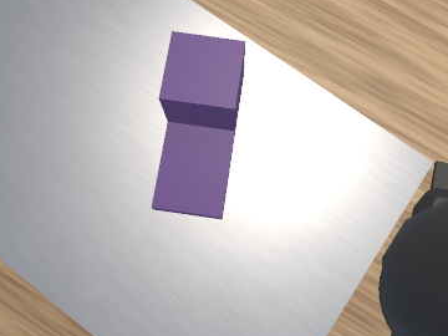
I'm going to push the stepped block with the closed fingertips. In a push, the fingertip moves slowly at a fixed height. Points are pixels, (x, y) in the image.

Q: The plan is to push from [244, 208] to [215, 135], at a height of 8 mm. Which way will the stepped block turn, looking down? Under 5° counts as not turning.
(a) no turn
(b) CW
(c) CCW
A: b
